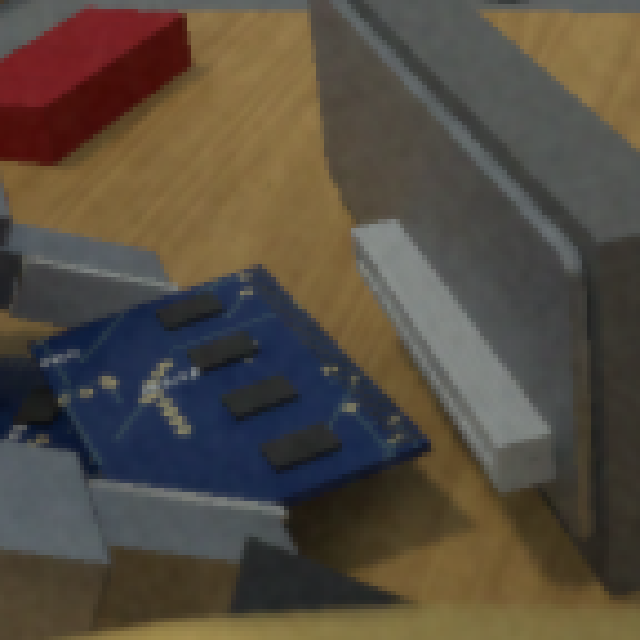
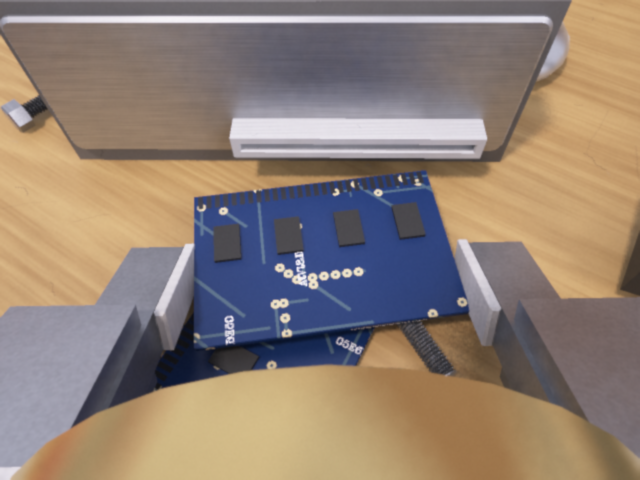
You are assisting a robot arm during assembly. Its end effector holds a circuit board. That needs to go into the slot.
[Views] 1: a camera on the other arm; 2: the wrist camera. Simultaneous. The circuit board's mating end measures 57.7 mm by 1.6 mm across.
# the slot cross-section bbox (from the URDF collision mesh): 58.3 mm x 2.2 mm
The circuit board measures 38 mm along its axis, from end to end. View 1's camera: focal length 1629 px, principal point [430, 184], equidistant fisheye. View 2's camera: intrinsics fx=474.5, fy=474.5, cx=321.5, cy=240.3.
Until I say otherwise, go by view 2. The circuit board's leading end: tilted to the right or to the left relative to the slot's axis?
Left
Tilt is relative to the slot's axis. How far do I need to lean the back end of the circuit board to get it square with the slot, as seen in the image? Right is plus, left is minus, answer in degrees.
-9°
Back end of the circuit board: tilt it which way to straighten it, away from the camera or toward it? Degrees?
Toward the camera, 2°
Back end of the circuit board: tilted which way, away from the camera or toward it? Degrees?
Away from the camera, 2°
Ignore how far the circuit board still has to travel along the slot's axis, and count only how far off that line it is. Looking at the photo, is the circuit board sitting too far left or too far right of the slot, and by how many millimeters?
Too far left, 11 mm
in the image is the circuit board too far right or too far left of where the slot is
too far left
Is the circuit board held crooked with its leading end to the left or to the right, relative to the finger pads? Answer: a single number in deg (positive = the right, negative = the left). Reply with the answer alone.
-7
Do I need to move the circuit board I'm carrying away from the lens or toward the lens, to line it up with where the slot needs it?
I need to move it toward the lens.
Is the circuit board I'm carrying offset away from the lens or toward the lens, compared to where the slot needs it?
It's offset away from the lens.
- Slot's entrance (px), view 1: [417, 346]
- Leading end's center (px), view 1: [338, 348]
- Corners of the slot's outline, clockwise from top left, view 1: [357, 249], [490, 452], [491, 467], [359, 262]
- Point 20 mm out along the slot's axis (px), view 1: [272, 381]
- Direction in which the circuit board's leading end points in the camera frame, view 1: [0.88, -0.29, 0.37]
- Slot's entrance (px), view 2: [357, 148]
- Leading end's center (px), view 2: [311, 184]
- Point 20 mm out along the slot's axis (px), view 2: [359, 213]
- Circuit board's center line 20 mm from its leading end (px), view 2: [322, 254]
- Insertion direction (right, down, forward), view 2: [0.02, -0.84, 0.54]
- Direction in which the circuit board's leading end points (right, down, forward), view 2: [-0.14, -0.85, 0.51]
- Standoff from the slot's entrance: 8 mm
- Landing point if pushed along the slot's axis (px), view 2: [312, 159]
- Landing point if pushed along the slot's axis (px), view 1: [395, 334]
